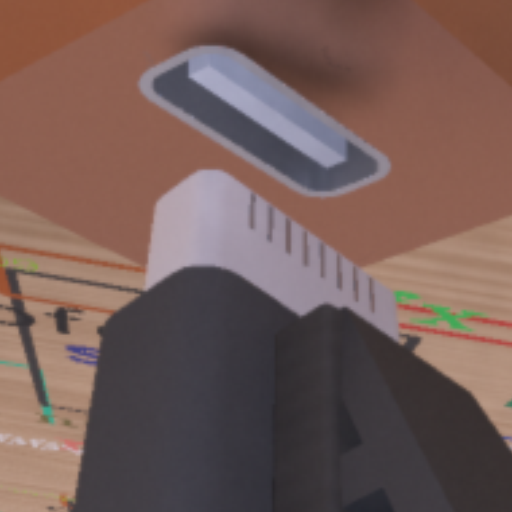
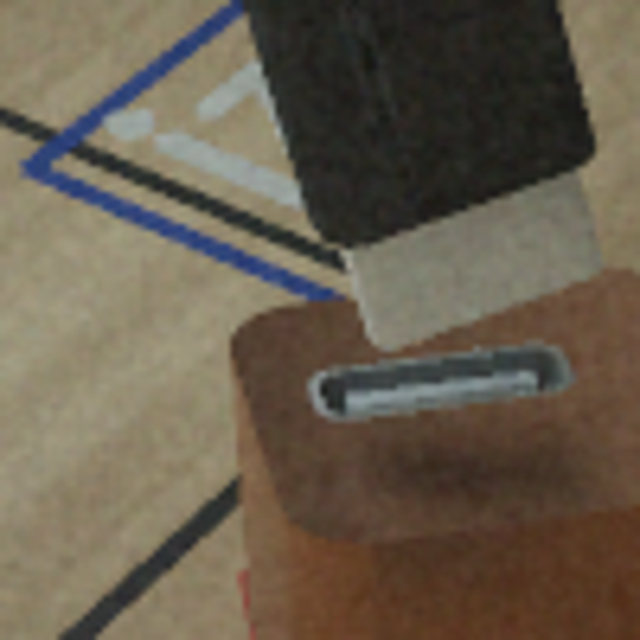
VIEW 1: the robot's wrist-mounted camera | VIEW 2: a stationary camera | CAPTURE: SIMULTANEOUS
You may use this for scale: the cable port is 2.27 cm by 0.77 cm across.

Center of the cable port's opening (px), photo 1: (271, 128)
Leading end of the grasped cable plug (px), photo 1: (280, 254)
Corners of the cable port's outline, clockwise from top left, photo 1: (140, 83), (214, 46), (389, 168), (318, 196)
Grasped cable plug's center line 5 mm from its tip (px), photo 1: (279, 304)
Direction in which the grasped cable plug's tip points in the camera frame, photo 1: [0.00, -0.60, 0.80]
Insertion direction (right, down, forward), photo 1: [-0.01, -0.78, 0.62]
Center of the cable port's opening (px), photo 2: (441, 381)
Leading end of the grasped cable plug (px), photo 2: (486, 302)
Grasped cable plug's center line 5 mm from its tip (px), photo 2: (472, 252)
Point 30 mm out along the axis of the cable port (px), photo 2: (430, 88)
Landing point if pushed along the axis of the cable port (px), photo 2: (488, 387)
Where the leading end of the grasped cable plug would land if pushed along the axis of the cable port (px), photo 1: (280, 157)
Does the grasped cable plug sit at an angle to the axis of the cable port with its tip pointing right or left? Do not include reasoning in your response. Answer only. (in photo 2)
Right
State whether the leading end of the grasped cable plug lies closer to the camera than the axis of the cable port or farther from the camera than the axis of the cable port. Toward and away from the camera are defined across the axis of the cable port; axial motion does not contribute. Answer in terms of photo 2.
Closer
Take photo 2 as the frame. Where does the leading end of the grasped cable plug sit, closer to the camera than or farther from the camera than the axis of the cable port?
Closer
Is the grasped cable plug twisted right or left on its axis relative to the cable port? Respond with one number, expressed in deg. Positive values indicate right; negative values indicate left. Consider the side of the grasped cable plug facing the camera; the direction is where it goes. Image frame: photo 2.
6
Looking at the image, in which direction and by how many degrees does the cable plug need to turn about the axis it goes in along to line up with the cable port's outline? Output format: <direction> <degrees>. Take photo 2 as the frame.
clockwise 6
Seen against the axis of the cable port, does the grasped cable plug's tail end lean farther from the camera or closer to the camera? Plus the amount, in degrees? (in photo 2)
7 deg farther
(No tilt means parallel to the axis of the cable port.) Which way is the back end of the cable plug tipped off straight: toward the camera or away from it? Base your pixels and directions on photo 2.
The back end is tipped away from the camera.
